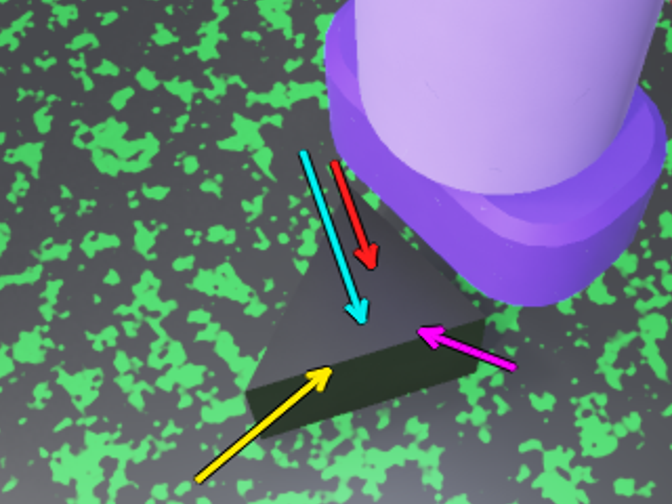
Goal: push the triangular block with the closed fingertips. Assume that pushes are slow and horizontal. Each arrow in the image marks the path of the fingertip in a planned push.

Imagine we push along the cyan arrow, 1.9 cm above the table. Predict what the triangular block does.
It slides, and turns clockwise by about 50° (seen from above).
